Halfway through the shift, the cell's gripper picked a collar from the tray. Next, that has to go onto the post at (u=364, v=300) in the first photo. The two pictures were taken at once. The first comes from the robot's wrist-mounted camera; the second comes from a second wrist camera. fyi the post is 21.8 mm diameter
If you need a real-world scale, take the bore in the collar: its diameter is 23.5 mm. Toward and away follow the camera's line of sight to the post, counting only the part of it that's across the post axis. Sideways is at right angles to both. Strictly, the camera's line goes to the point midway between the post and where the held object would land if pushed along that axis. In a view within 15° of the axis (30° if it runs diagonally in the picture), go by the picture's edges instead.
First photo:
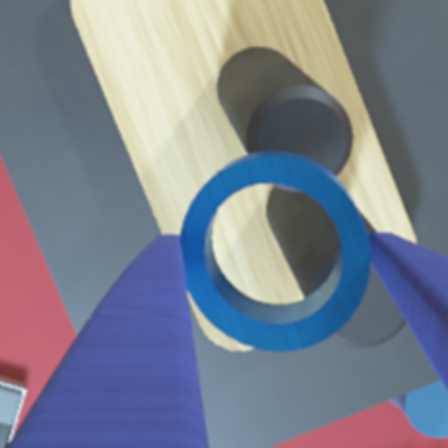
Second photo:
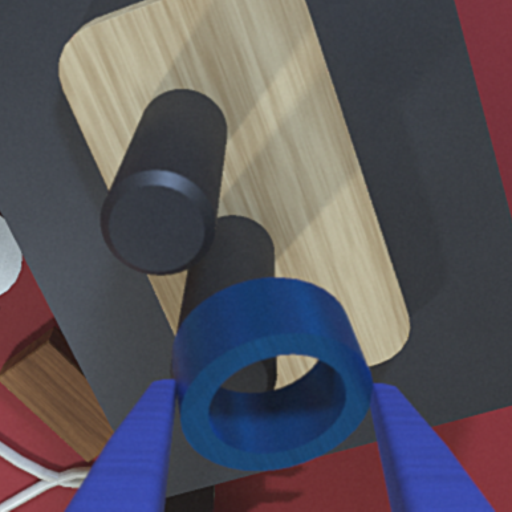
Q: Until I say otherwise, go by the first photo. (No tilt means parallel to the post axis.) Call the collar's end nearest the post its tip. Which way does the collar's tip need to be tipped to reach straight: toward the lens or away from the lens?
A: Toward the lens, by 15°.

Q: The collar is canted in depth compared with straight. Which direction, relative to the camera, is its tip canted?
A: Away from the camera

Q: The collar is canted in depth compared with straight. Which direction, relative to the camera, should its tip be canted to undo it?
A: Toward the camera

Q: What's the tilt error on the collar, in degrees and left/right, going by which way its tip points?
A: 5° right

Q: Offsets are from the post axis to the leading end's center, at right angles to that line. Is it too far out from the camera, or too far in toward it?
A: Too far in toward the camera, 25 mm.

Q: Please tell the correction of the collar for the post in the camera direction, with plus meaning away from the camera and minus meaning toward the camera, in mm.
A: +25 mm

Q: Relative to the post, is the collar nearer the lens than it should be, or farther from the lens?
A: Nearer

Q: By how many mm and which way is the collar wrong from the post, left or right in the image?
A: 9 mm left

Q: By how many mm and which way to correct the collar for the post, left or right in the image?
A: 9 mm right
